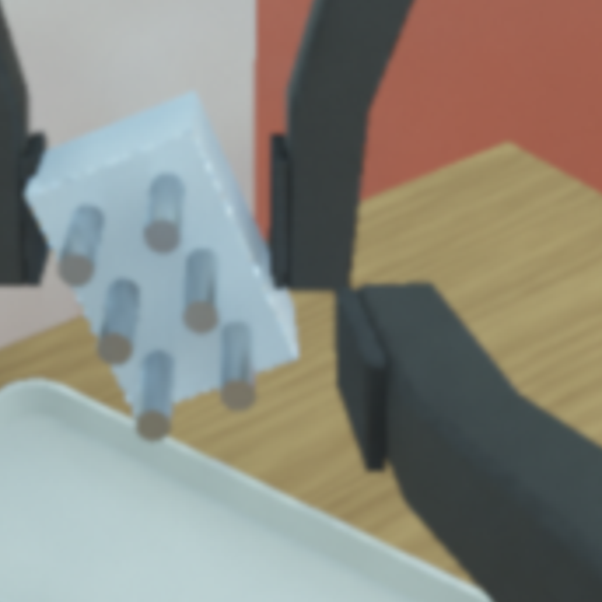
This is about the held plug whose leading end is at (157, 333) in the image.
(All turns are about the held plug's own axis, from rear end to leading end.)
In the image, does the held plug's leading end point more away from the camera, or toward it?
toward

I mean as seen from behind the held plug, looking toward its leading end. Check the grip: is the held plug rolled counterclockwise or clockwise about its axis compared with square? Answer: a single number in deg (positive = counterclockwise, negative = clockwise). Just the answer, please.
-23

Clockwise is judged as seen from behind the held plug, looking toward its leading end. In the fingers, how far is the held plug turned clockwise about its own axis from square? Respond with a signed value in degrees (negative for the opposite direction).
23
